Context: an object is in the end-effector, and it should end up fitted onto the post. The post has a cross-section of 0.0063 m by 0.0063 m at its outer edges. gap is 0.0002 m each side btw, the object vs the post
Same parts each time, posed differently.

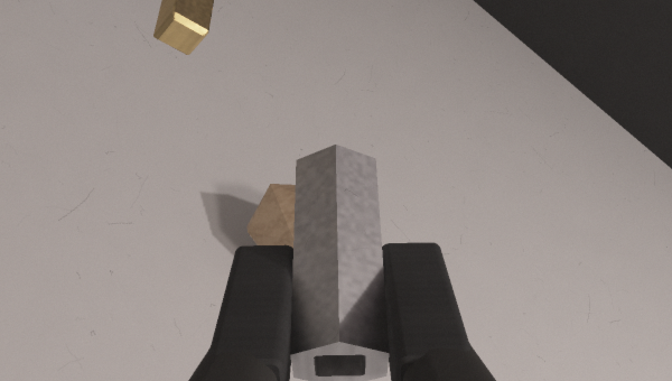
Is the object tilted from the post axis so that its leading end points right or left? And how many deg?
0°
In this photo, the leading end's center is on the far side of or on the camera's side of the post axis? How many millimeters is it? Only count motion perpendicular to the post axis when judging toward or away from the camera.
17.1 mm to the far side
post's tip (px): (180, 37)
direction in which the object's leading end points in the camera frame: [-0.01, -0.75, 0.66]

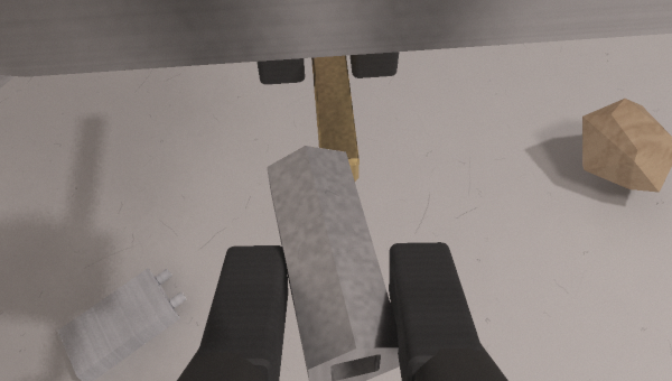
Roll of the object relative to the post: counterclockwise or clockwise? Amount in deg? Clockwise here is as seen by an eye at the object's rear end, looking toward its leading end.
0°
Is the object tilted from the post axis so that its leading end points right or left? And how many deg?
8° left
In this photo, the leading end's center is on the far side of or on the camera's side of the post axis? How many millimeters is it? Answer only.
3.3 mm to the camera's side
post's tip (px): (340, 174)
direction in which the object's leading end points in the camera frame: [-0.22, -0.77, 0.59]

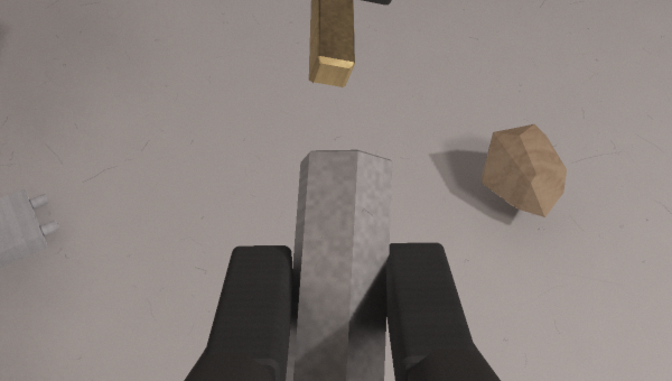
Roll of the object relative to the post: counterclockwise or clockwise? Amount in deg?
1° counterclockwise
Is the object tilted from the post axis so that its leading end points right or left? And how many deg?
4° right
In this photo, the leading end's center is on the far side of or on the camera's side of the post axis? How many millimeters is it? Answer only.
3.1 mm to the far side
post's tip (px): (331, 75)
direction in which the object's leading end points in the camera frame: [0.06, -0.96, 0.27]

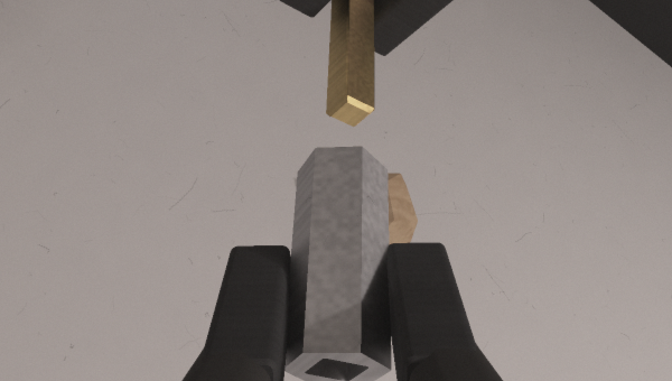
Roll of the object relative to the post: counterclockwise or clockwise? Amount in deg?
10° counterclockwise
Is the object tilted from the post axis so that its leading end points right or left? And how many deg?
0°
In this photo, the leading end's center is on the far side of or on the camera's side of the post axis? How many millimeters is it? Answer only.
0.5 mm to the camera's side
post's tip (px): (350, 114)
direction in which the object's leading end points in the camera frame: [0.04, -0.79, 0.61]

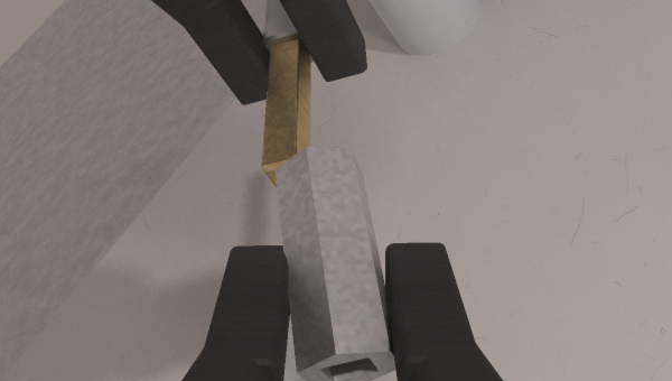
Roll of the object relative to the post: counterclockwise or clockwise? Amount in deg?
4° clockwise
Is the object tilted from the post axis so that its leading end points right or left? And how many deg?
7° left
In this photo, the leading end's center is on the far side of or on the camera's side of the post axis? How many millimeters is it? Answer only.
3.6 mm to the camera's side
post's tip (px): (285, 176)
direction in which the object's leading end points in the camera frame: [-0.14, -0.79, 0.60]

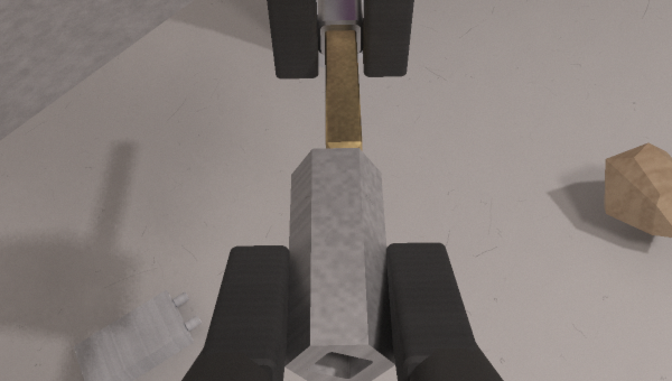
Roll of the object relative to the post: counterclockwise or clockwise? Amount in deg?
30° clockwise
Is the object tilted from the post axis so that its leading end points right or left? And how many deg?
0°
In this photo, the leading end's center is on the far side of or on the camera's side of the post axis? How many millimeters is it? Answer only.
4.1 mm to the camera's side
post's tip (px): (344, 157)
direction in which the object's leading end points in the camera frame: [-0.01, -0.75, 0.66]

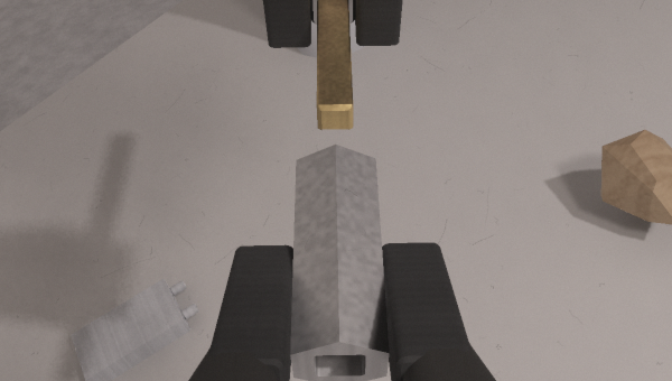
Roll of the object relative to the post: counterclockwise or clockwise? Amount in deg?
0°
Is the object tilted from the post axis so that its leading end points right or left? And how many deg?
0°
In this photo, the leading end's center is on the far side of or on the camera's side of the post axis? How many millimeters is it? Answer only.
0.0 mm
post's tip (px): (335, 120)
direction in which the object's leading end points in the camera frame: [-0.01, -0.75, 0.66]

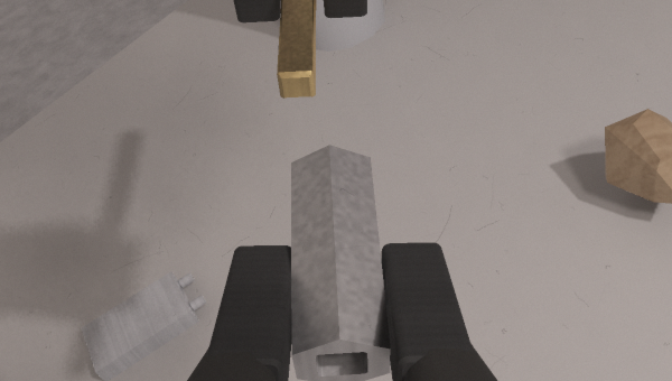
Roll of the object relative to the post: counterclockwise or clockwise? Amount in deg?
0°
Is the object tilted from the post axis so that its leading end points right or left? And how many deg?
2° left
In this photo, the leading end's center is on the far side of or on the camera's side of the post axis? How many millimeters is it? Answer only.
3.4 mm to the far side
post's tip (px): (296, 87)
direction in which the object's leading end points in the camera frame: [-0.04, -0.74, 0.67]
